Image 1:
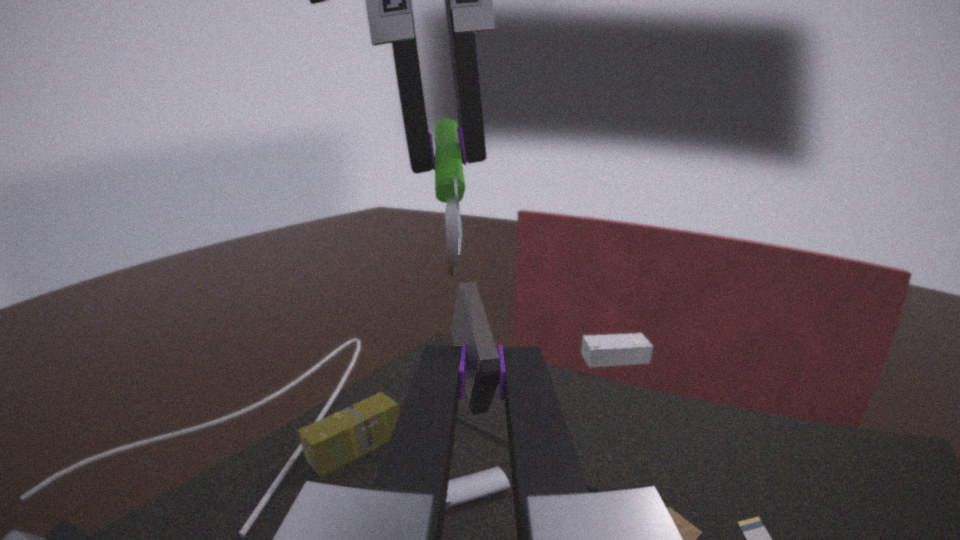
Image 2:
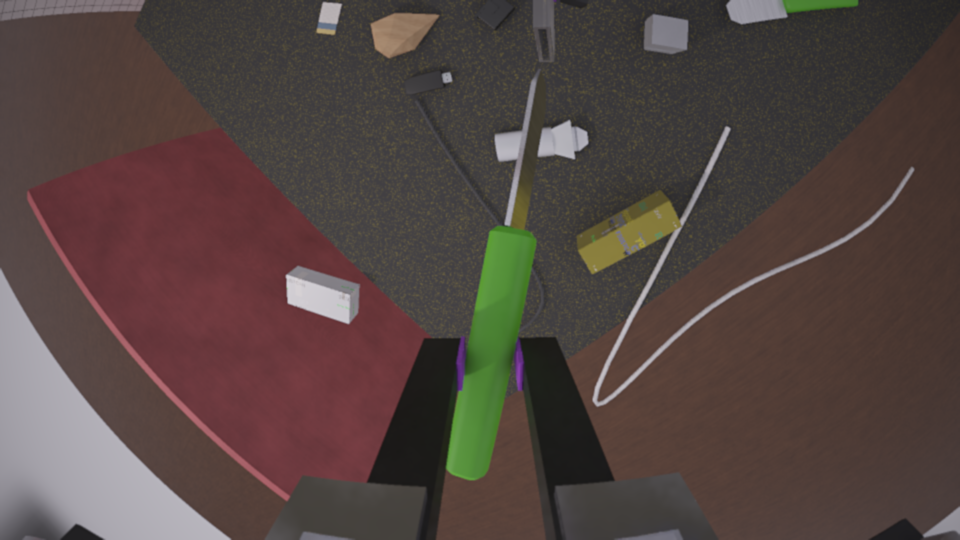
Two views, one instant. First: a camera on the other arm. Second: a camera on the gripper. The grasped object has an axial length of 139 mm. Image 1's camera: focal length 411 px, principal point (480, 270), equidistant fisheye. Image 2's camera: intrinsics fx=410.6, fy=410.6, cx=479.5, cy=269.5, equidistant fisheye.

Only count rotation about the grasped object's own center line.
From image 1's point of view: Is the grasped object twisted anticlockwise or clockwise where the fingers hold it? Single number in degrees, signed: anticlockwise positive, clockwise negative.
-16

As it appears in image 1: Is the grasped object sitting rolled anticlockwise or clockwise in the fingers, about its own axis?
clockwise

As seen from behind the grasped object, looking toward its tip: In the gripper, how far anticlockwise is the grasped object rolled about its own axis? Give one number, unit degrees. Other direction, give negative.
+16

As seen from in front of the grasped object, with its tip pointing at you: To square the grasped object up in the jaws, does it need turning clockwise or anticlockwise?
anticlockwise
